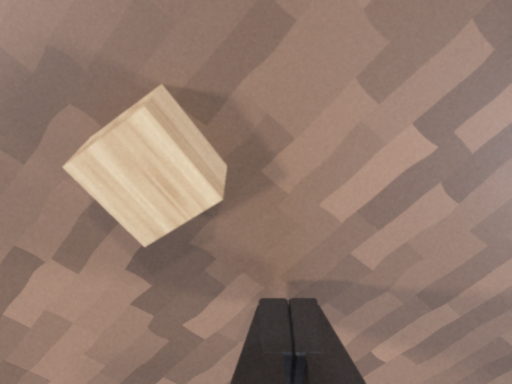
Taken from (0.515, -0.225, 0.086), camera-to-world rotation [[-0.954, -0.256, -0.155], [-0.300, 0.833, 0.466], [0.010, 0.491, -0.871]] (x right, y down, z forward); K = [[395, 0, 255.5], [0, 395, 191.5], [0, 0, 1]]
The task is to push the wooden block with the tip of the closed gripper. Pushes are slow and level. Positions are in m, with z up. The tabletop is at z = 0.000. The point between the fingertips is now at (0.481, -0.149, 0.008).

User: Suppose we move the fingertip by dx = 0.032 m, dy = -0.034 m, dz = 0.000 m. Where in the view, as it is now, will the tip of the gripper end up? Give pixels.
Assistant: (204, 179)

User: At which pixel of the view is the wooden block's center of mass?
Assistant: (153, 166)

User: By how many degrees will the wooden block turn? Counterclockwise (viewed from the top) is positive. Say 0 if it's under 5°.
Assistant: 23
